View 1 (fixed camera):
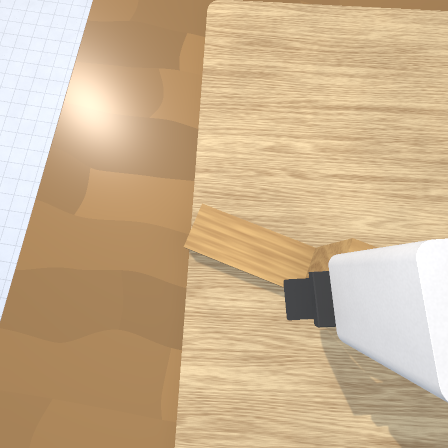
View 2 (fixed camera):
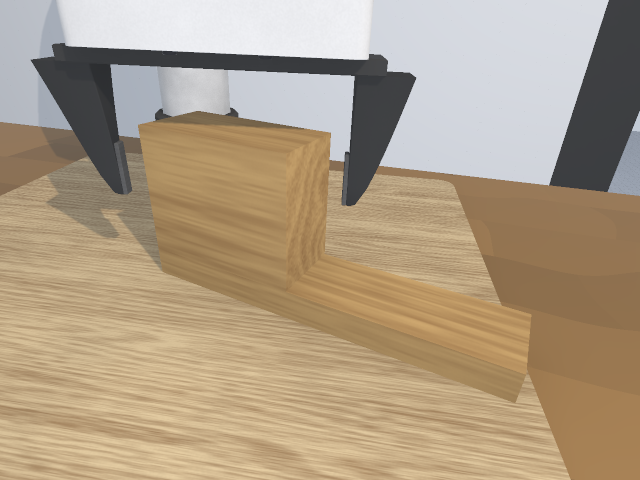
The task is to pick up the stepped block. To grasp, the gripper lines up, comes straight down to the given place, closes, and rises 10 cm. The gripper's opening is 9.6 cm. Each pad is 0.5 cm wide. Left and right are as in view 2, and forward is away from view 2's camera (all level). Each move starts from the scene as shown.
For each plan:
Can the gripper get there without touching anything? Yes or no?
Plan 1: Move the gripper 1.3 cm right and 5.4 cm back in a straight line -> Yes
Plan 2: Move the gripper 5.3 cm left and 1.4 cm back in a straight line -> No
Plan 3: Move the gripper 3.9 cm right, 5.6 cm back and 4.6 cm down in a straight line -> No
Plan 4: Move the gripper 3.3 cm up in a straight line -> Yes
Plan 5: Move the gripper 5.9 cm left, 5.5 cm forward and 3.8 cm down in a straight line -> No
